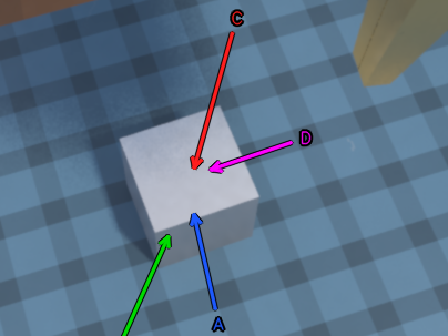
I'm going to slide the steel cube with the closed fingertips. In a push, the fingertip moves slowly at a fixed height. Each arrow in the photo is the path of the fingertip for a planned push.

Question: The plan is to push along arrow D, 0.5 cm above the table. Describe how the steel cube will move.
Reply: It slides, and turns counterclockwise by about 5° (seen from above).
